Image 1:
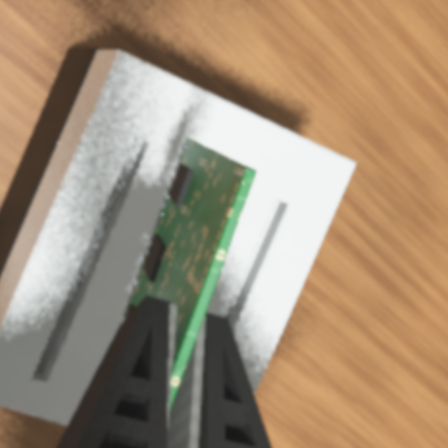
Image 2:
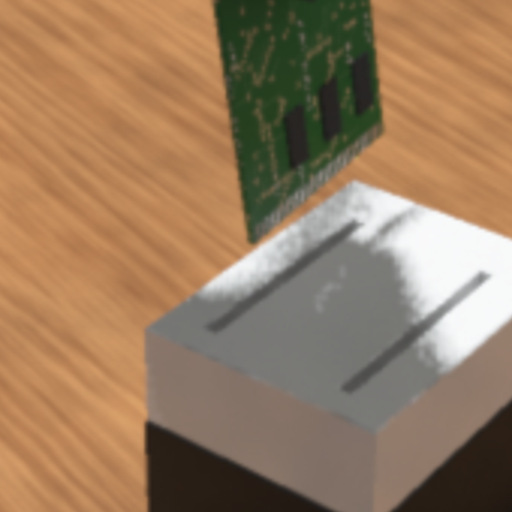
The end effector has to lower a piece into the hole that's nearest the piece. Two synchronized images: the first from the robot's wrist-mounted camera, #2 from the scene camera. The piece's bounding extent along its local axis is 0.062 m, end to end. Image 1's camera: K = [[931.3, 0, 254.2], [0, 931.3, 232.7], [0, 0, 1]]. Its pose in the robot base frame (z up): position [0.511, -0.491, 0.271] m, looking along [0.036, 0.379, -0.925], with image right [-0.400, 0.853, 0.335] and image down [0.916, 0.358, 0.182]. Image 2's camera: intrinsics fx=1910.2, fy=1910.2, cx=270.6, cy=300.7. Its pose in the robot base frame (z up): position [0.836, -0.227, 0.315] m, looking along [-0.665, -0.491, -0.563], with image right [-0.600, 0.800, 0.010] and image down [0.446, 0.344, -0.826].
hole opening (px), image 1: (91, 261)
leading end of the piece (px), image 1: (142, 271)
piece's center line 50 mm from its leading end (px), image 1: (170, 341)
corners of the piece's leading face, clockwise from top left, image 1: (184, 140), (192, 143), (101, 398), (93, 396)
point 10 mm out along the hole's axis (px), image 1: (99, 271)
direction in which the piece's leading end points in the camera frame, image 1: [-0.20, -0.16, 0.97]
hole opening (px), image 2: (288, 272)
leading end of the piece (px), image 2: (319, 186)
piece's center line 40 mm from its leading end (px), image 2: (298, 22)
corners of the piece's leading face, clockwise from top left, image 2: (250, 243), (376, 134), (382, 135), (256, 244)
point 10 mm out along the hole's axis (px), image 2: (288, 236)
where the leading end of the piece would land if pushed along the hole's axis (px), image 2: (316, 270)
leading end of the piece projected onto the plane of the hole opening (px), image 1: (119, 249)
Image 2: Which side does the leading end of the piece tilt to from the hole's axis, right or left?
right
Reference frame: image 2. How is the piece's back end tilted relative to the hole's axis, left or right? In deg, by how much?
left, 8°
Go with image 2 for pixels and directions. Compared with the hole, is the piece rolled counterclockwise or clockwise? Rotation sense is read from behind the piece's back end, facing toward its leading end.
counterclockwise
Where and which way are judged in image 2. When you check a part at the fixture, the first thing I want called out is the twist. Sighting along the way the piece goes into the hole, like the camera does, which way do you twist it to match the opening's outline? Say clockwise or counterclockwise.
clockwise
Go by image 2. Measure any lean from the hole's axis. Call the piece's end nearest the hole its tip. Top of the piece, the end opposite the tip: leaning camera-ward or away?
Away
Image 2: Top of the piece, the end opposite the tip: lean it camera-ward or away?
Camera-ward
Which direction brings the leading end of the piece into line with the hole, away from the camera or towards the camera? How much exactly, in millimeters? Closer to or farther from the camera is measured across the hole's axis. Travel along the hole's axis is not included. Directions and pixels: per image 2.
towards, 1.0 mm
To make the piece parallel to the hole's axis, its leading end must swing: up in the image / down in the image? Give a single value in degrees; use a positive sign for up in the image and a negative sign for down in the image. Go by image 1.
2
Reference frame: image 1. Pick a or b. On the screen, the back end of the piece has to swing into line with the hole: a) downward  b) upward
a
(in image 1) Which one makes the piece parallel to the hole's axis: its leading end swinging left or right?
left
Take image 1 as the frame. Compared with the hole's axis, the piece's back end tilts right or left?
left
